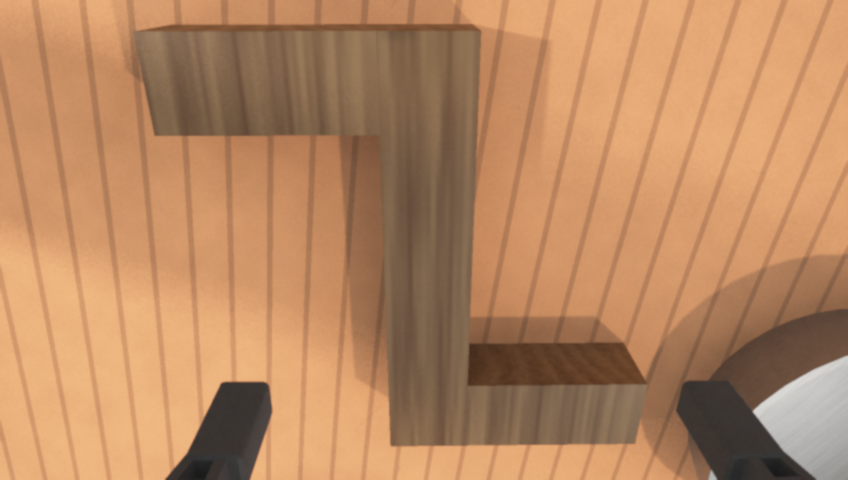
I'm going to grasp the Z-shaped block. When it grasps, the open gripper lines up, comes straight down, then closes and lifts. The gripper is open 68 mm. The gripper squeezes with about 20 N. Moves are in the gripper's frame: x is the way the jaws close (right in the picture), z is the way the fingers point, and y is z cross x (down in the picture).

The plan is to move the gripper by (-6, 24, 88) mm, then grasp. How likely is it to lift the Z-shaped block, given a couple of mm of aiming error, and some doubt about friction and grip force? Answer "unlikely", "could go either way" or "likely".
could go either way

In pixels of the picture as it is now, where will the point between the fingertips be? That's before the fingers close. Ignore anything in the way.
(428, 275)
